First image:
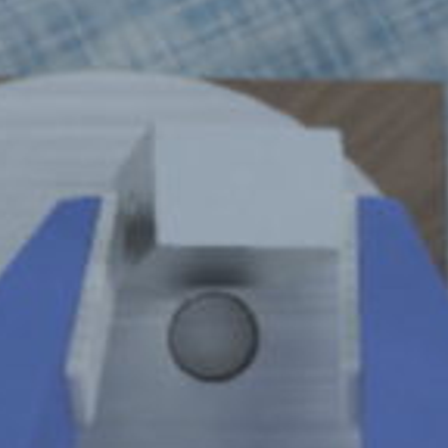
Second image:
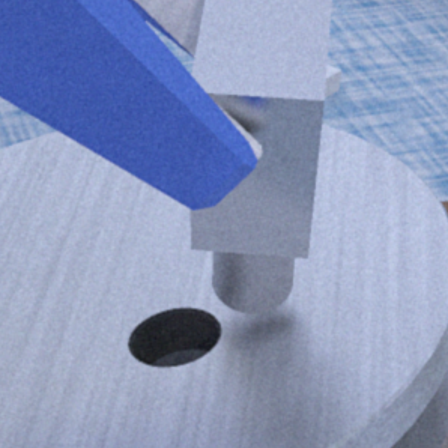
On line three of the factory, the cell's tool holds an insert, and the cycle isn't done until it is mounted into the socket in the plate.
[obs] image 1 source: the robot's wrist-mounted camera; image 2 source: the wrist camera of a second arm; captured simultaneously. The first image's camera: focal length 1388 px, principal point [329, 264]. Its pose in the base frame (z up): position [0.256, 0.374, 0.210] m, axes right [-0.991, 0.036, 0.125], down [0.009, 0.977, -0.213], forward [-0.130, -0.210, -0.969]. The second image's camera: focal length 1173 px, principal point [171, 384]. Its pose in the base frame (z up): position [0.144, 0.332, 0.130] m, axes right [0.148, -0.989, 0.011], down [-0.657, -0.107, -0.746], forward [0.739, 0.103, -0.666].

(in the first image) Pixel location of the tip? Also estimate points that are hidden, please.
[169, 262]
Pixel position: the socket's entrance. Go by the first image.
[214, 337]
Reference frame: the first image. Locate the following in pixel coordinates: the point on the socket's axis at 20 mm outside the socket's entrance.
[223, 344]
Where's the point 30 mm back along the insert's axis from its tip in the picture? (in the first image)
[236, 199]
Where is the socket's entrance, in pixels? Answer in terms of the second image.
[174, 336]
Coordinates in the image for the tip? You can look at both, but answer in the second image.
[252, 284]
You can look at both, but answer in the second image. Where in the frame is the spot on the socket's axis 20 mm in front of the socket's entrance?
[140, 189]
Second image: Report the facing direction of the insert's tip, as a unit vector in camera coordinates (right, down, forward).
[0.02, 0.60, 0.80]
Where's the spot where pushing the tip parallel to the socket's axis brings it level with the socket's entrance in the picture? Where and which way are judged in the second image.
[255, 304]
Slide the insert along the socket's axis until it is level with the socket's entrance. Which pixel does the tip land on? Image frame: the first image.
[169, 263]
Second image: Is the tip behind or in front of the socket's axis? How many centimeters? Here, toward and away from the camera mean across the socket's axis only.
Behind, 0.30 cm
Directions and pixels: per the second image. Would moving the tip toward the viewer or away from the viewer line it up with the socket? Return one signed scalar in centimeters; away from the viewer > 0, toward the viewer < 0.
-0.30
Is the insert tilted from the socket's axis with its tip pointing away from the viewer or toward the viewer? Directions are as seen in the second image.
Away
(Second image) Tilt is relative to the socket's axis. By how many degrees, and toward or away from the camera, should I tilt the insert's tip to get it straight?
14 degrees, toward the camera.
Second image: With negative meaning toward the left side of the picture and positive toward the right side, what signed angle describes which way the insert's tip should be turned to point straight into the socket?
+8°
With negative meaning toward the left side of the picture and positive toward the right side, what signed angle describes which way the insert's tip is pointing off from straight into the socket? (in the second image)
-8°
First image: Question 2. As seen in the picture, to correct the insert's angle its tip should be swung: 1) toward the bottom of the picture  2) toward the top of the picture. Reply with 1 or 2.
2
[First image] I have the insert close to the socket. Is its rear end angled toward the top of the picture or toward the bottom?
Top
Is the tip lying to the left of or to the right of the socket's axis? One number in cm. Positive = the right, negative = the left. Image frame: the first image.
-0.54
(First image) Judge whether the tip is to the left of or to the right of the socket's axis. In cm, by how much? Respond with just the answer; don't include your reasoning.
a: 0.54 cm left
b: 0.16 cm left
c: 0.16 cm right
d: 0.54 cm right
a
